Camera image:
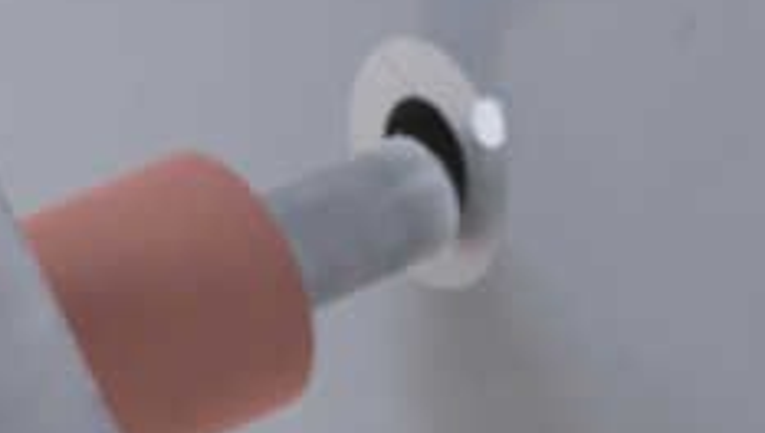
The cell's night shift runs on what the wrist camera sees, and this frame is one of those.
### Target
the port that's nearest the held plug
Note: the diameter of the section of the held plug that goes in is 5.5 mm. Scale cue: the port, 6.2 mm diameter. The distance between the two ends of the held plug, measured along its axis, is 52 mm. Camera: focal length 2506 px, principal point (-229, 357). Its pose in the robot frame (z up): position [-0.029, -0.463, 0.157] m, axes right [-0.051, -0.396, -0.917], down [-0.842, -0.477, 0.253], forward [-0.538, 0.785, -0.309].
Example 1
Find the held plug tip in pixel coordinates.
(429, 189)

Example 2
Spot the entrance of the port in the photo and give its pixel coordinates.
(425, 164)

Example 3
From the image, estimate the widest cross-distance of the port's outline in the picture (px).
140 px

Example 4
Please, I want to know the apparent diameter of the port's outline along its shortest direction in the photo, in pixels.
79 px

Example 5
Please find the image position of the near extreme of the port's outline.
(464, 152)

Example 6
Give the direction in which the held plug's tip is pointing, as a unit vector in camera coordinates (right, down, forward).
[0.87, -0.38, 0.33]

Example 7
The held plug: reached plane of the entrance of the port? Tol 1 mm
Yes

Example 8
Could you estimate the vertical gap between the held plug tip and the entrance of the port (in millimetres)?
0.4 mm

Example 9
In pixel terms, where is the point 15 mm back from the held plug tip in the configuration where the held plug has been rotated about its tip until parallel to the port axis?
(130, 272)

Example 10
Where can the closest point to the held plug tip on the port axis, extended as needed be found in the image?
(417, 166)

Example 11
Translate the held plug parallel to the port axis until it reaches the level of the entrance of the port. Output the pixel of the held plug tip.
(437, 186)

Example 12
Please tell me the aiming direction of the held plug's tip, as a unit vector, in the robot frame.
[0.10, 0.09, -0.99]

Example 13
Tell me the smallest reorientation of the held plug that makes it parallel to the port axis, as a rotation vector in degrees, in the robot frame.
[-5, 6, 0]

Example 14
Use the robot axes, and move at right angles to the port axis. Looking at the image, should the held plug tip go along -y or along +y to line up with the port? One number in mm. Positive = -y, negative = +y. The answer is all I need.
-1.0

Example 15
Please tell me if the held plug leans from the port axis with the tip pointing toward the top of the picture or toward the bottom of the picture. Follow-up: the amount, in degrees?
Up, 8°

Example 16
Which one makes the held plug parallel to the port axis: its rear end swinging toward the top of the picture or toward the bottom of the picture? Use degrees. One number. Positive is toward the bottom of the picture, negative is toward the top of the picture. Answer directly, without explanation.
-8
